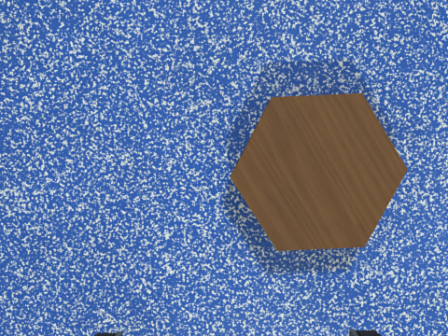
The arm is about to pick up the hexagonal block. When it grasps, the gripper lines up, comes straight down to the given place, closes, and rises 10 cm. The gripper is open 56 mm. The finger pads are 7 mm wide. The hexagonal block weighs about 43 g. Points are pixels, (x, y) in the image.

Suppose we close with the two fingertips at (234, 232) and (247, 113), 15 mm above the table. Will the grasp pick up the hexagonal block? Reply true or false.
false
